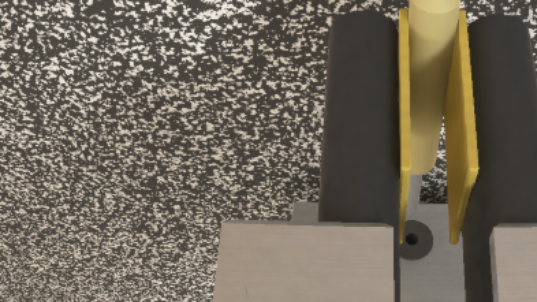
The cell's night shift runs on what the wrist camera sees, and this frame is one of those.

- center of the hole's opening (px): (411, 239)
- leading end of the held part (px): (410, 216)
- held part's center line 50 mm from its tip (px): (426, 80)
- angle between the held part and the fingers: 90.7°
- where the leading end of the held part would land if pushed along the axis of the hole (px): (406, 245)
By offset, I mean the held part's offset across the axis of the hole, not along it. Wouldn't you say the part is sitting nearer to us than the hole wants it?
Yes
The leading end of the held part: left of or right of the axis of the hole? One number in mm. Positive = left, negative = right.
1.0
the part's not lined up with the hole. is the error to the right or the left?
to the left
